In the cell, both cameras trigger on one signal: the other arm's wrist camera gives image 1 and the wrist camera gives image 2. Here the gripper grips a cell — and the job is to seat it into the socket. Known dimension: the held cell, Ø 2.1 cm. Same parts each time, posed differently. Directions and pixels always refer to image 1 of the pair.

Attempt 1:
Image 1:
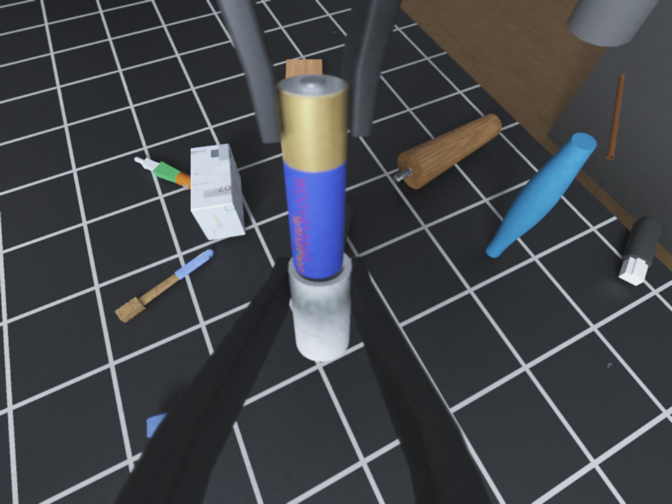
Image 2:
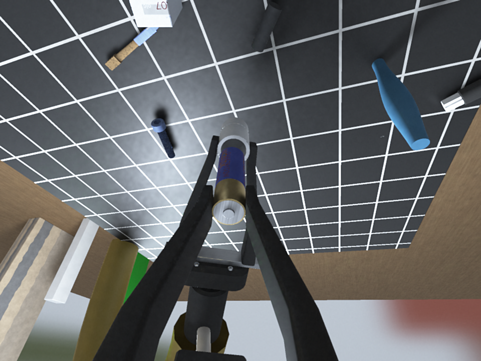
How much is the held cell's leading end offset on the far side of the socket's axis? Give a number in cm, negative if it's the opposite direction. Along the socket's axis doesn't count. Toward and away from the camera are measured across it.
-0.42
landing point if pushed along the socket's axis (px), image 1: [318, 271]

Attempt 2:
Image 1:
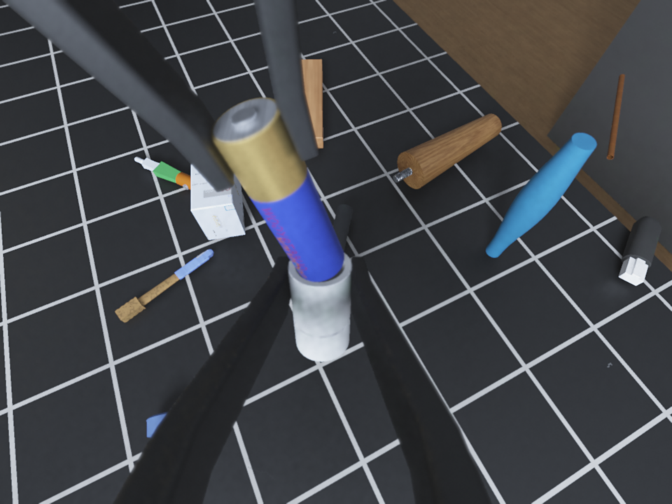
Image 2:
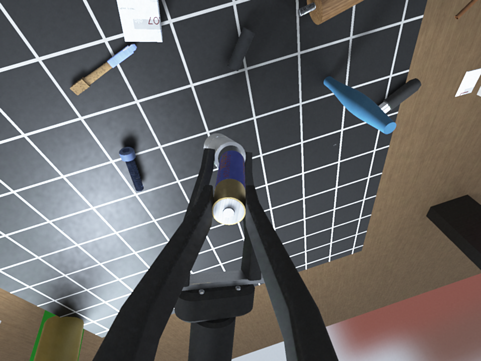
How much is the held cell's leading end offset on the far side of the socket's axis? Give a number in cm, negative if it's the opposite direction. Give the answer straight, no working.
-0.23
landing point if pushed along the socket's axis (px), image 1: [321, 268]

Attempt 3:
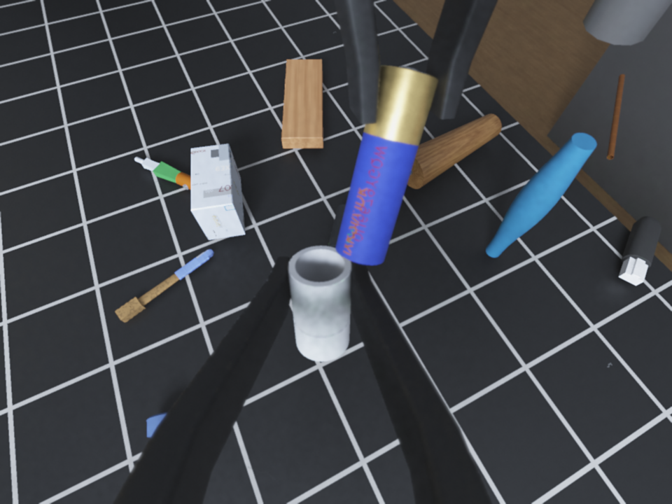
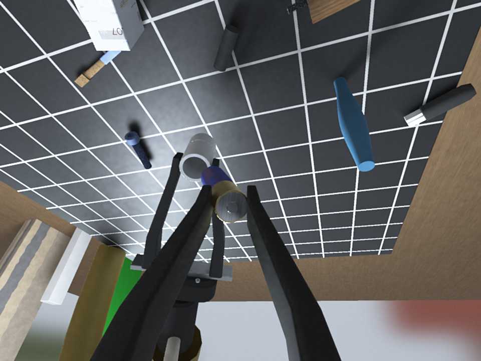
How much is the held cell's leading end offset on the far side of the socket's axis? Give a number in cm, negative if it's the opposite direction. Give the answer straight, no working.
-0.20
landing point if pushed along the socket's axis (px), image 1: [358, 268]

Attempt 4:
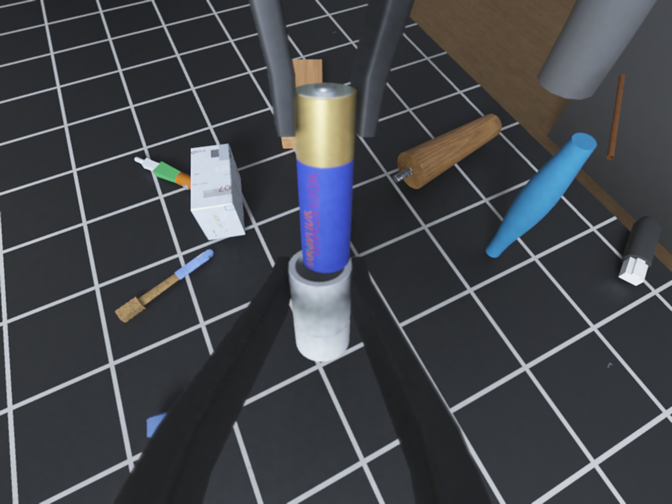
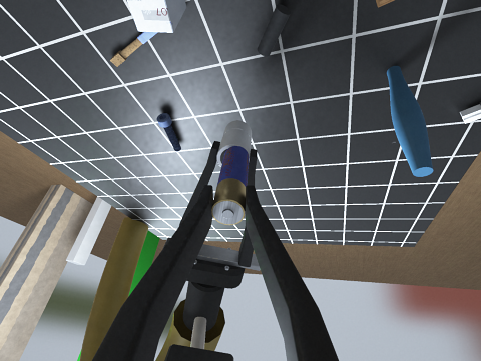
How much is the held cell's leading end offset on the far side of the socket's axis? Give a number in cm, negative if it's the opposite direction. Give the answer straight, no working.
0.36
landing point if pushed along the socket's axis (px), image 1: [326, 259]

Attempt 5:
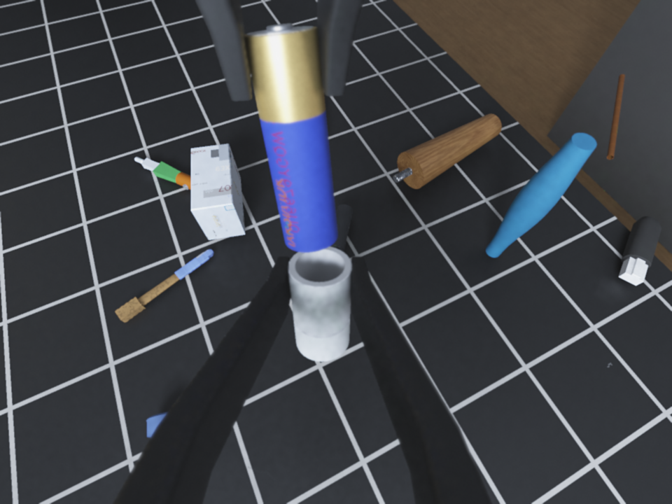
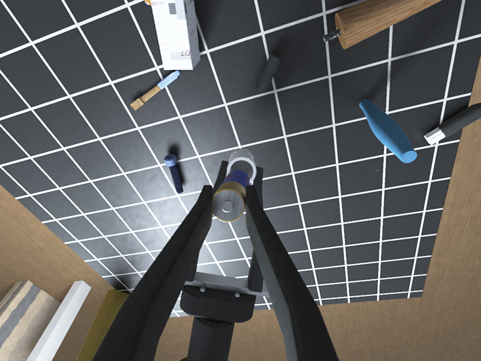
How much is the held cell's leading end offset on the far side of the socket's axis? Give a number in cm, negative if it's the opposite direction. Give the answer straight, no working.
-0.47
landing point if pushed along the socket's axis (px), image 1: [313, 272]

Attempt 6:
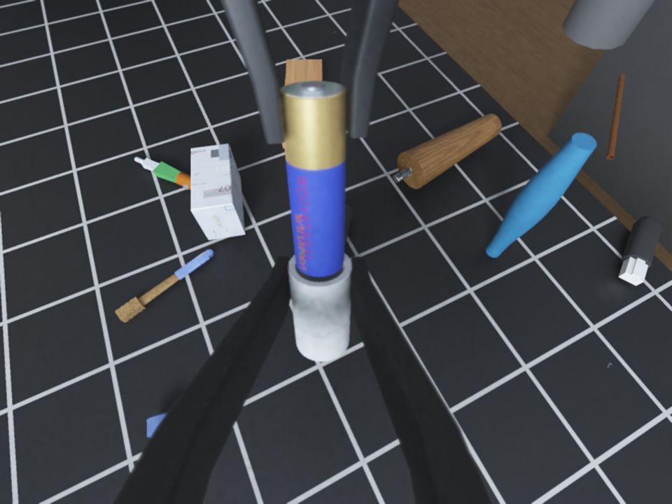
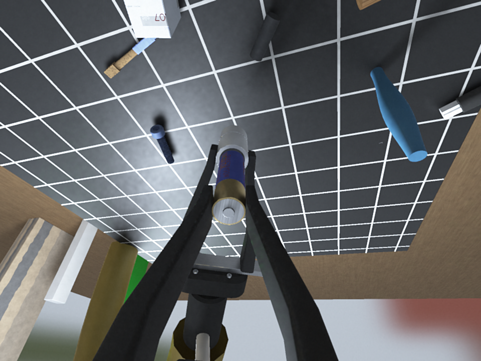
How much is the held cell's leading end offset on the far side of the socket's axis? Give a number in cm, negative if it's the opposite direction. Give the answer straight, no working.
-0.04
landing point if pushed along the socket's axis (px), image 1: [320, 265]
